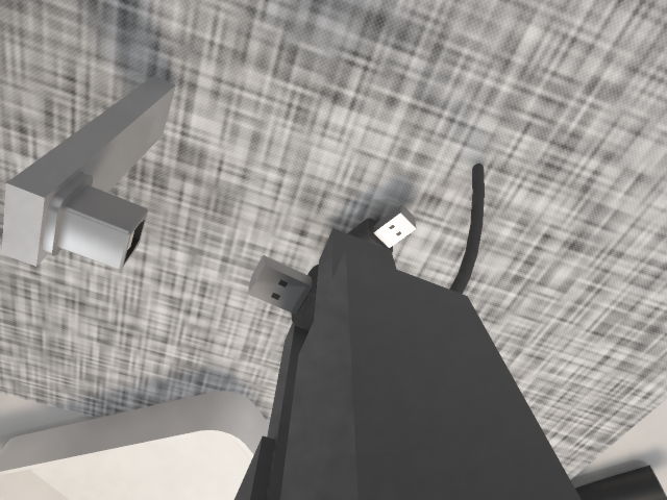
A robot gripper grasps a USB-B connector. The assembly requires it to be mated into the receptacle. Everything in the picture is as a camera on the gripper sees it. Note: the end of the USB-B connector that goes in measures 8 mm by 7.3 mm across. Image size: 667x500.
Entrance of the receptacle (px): (134, 239)
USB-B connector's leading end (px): (256, 271)
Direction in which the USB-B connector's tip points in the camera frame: [-0.87, -0.42, -0.27]
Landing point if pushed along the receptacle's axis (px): (139, 225)
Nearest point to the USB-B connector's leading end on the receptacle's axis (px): (250, 284)
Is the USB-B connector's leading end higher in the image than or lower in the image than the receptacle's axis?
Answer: Higher
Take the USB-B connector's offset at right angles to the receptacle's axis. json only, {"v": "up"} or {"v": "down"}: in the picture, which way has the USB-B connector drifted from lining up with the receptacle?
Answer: {"v": "up"}
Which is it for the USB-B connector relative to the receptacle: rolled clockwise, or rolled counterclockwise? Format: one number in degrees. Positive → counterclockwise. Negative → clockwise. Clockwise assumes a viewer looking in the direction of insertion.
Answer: -14
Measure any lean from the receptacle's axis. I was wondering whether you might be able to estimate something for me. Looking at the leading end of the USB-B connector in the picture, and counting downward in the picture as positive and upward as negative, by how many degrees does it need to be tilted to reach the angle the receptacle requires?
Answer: +2°
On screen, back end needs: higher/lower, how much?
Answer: Higher, 2°
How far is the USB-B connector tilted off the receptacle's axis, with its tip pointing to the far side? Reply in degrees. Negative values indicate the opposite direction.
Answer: -5
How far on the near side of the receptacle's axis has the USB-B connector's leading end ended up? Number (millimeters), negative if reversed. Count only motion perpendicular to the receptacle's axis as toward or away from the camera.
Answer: 1
